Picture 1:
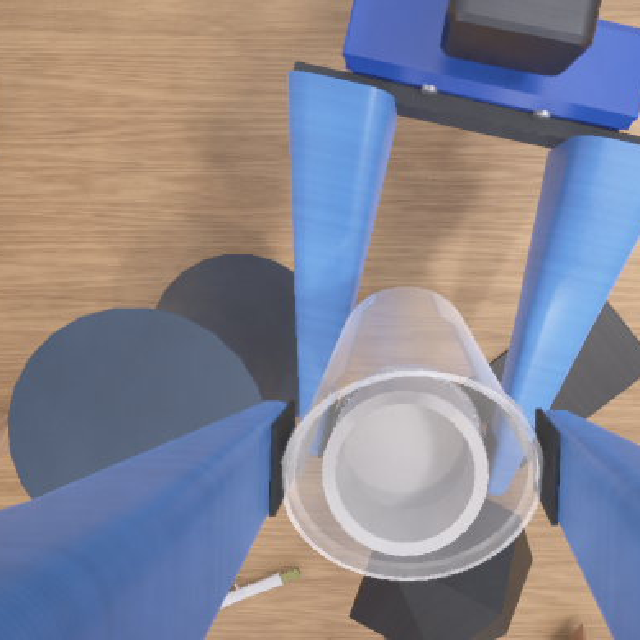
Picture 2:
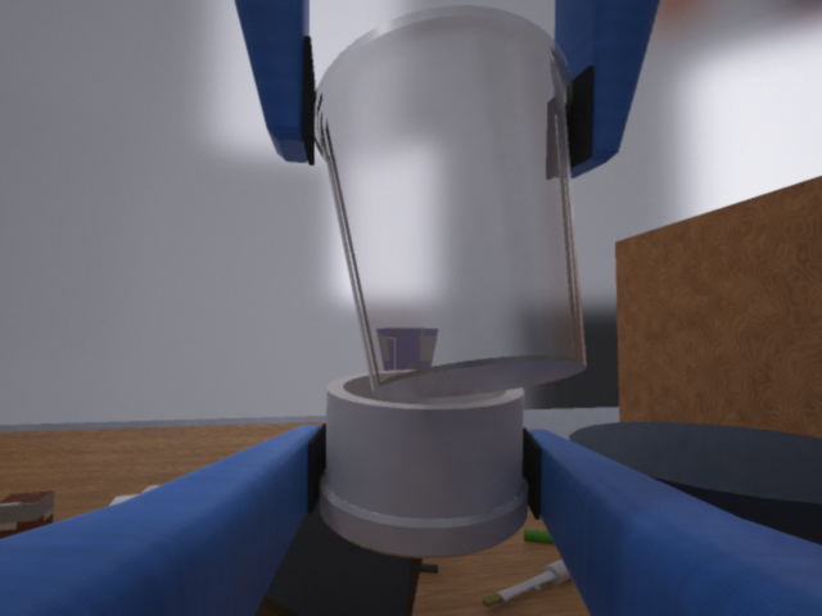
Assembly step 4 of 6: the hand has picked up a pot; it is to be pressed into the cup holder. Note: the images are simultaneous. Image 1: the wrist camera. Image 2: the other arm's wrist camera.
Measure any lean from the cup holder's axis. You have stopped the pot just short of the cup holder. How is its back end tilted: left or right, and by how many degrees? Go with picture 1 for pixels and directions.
Right, 4°
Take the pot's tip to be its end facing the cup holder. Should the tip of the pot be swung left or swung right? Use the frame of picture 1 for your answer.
It should be swung right.
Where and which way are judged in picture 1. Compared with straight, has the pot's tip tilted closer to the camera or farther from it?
Closer to the camera.
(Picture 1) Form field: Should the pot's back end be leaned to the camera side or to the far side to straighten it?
The back end should be leaned 20° to the camera side.
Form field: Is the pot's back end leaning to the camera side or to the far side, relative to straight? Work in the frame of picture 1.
The back end leans 20° to the far side.
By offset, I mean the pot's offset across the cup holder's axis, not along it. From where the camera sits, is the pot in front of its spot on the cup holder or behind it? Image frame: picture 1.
in front
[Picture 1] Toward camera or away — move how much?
38 mm away from the camera.
